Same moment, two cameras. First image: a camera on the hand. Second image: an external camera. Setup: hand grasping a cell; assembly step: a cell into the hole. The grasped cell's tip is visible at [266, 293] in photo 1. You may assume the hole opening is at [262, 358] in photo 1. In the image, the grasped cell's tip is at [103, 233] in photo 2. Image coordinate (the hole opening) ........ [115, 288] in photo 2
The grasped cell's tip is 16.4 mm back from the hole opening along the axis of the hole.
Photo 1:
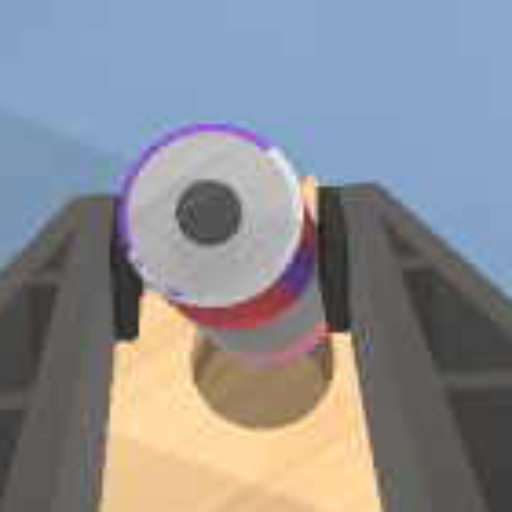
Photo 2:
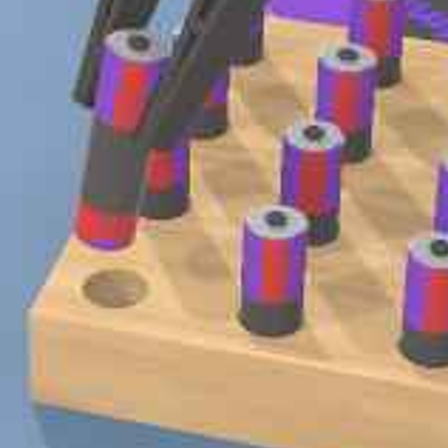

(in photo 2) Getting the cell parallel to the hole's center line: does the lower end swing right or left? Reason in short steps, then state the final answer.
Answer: Lower end at [103, 233]
50 mm back along its center line: [138, 45]
If it were straight, that would be at [104, 42]
The difference has a component of 33.5 px right
At about 4.62 px/mm, that's 33.5 / 4.62 = 7.3 mm
Its tail end leans asin(7.3 / 50) = 8° that way, so its lower end points left
=> right

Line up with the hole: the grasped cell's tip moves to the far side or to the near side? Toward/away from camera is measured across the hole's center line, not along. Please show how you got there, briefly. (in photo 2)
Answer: Lower end at [103, 233], hole at [115, 288]
Gap along the axis ≈ 16.4 mm
Pushed straight in, it lands at [103, 292]
Its miss has a component of 4.2 px to the near side
Scale that way ≈ 2.58 px/mm
Offset = 4.2 / 2.58 = 1.6 mm
=> far side

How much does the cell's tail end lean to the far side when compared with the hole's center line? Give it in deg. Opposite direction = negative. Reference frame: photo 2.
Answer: 0

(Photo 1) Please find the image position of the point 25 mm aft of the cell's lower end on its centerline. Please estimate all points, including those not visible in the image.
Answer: [242, 259]

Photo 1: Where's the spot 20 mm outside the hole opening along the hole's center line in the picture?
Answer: [263, 316]

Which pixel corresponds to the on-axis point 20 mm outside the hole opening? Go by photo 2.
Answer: [116, 216]

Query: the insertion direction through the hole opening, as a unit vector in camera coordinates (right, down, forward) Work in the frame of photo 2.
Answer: [0.00, 0.85, 0.53]

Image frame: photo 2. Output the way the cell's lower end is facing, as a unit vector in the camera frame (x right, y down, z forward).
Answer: [-0.14, 0.84, 0.53]

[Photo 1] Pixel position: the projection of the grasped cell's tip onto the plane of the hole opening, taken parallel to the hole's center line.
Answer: [266, 329]

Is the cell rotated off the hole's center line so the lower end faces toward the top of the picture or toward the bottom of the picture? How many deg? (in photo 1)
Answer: 6° up
